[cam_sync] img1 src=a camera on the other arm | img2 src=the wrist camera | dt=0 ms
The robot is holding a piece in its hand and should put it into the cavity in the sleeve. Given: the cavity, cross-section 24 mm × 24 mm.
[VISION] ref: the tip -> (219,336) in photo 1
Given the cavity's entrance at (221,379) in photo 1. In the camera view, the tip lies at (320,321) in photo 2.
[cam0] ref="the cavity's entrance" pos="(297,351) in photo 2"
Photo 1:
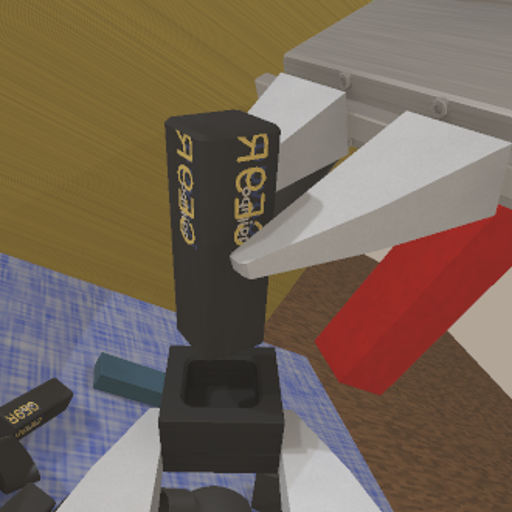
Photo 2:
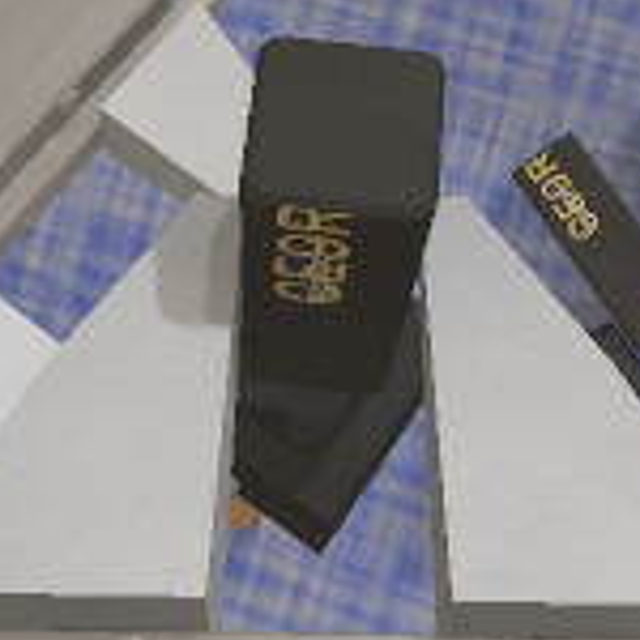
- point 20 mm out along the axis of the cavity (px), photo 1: (222,329)
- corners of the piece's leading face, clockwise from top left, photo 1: (178,328), (231,313), (262,343), (206,362)
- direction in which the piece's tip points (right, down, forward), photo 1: [0.00, 0.77, 0.64]
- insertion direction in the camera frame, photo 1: [0.00, 0.77, 0.64]
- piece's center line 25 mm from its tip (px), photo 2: (328,253)
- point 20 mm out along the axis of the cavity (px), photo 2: (301,304)
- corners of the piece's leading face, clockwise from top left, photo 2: (263,255), (389,269), (380,392), (247,377)
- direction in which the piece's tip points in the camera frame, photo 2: [-0.03, 0.52, 0.86]
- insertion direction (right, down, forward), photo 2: [-0.03, 0.52, 0.86]
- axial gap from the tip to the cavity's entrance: 15.6 mm
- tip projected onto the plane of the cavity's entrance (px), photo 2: (315,357)
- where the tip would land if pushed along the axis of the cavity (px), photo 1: (219,374)
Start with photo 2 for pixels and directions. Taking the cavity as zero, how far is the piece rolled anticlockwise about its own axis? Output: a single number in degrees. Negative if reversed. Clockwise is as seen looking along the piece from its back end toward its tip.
29
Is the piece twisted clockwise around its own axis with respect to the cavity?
no
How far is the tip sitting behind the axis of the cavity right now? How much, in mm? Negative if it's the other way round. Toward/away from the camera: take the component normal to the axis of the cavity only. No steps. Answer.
-0.6
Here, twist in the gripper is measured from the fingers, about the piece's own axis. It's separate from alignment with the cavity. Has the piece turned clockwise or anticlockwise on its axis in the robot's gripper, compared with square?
clockwise
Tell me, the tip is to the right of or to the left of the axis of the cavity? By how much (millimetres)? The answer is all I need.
3.0 mm right
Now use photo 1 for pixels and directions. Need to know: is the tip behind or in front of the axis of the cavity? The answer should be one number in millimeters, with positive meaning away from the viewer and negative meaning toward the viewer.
2.9
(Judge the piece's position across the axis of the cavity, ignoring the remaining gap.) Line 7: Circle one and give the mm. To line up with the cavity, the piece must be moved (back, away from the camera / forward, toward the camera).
Forward, toward the camera, 2.9 mm
